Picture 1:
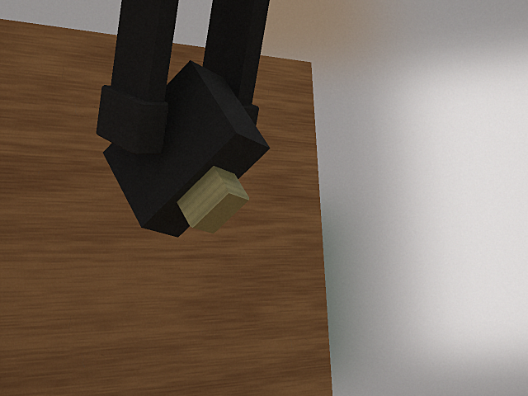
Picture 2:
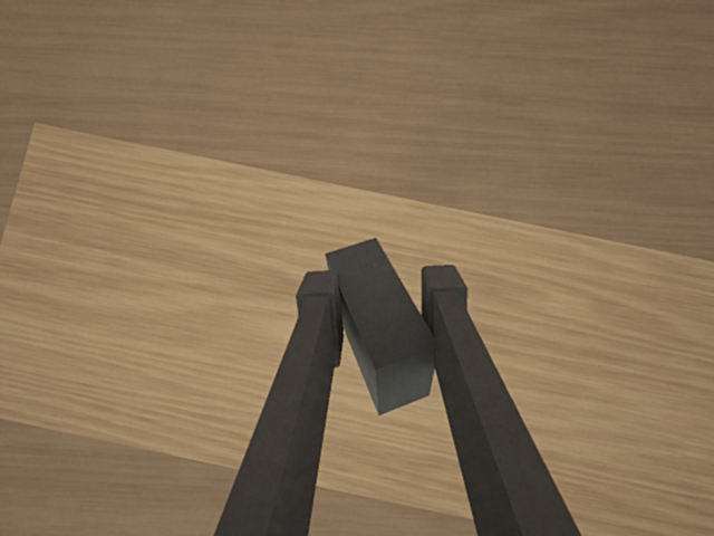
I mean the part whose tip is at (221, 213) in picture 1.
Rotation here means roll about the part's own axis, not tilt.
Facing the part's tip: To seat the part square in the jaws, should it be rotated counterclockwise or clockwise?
counterclockwise
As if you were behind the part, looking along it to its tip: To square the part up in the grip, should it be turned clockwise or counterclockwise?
clockwise
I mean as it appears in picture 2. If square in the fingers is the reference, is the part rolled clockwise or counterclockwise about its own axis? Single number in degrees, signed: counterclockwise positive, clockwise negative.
20
